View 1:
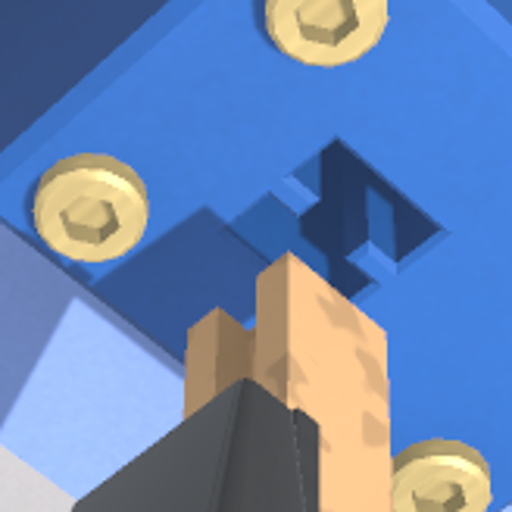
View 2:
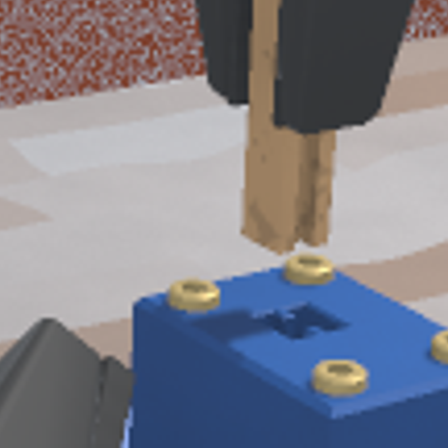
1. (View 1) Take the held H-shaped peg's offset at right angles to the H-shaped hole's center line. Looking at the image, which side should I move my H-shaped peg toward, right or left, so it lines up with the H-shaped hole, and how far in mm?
Right, 2.6 mm

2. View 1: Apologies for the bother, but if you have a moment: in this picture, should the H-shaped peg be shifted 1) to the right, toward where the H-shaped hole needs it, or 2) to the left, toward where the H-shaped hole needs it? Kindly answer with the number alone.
1

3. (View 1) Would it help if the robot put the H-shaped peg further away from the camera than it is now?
Yes

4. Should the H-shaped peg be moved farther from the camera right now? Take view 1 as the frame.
Yes

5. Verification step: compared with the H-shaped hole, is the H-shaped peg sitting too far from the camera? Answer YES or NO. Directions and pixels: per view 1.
NO
